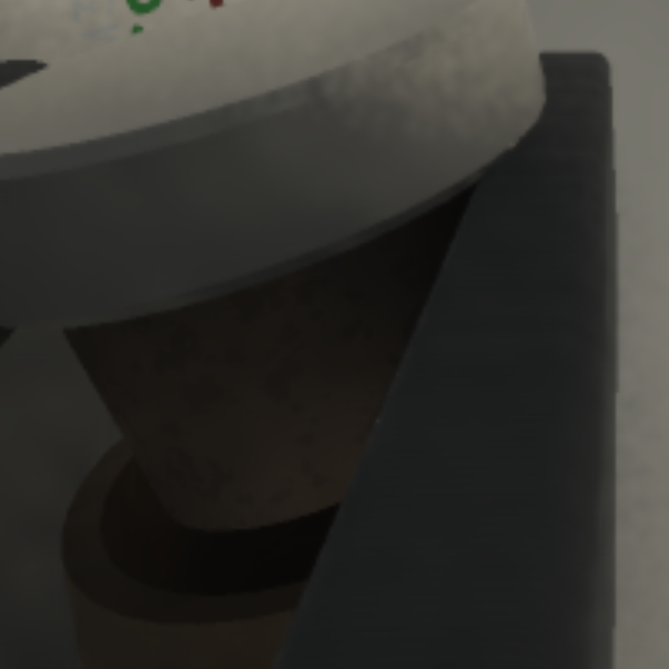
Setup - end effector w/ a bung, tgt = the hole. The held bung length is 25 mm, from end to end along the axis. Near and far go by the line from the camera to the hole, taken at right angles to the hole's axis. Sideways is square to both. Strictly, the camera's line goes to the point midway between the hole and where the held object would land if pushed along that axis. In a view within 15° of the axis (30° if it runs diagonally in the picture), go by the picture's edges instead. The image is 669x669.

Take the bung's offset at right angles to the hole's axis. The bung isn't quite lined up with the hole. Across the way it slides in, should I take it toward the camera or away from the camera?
away
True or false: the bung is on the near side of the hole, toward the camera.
True
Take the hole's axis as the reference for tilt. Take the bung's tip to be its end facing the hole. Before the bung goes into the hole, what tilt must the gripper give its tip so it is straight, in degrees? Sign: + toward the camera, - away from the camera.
-6°
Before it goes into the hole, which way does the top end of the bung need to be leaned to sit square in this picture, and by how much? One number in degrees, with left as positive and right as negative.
-4°
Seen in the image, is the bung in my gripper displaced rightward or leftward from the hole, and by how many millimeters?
Rightward, 0.7 mm
